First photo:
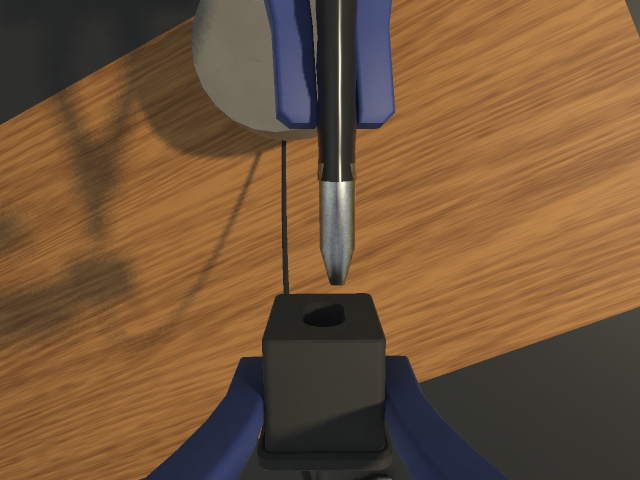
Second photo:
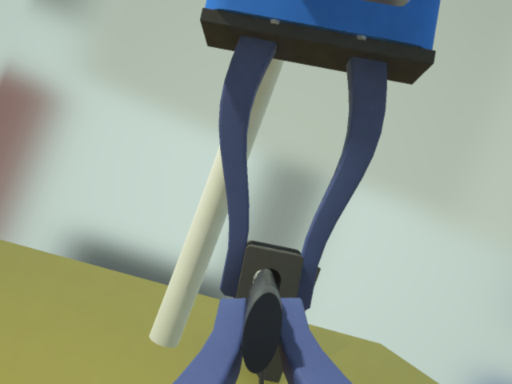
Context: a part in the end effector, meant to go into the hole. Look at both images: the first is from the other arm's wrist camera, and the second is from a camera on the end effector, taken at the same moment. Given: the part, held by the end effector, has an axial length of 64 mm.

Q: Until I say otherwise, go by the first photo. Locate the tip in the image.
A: (337, 281)

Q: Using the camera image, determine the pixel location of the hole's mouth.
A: (323, 313)

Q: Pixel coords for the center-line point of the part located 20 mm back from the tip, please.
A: (336, 176)

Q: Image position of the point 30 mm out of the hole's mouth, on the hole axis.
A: (322, 159)

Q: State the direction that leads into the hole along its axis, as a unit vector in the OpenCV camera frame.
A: [0.01, 0.98, 0.18]

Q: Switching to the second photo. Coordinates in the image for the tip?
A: (261, 287)

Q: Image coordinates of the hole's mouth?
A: (267, 289)

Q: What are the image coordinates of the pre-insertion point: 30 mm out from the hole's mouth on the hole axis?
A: (270, 303)

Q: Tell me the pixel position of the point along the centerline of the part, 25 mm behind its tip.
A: (261, 298)

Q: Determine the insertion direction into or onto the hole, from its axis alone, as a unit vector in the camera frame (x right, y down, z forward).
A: [0.01, 0.11, 0.99]

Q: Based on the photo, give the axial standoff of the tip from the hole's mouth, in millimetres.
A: 7

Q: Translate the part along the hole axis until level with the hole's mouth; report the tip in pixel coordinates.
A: (261, 284)

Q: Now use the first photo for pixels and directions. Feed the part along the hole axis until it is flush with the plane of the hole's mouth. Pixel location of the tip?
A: (337, 315)

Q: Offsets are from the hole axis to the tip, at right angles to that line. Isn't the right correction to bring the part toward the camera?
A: No

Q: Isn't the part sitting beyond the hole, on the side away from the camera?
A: No

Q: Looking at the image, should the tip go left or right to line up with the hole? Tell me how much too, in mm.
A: 3 mm left

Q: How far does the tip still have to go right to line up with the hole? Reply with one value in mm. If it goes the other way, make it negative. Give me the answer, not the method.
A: -3

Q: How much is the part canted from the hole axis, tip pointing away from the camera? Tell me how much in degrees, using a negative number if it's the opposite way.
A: 0

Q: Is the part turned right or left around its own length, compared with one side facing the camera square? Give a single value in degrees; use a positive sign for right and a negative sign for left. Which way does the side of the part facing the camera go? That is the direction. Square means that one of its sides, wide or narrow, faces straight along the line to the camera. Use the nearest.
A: 0

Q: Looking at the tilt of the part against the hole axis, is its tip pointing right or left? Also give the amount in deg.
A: 0°

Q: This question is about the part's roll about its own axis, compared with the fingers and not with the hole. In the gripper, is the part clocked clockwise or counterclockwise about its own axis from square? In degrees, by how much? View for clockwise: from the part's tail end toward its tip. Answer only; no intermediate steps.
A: 13° clockwise
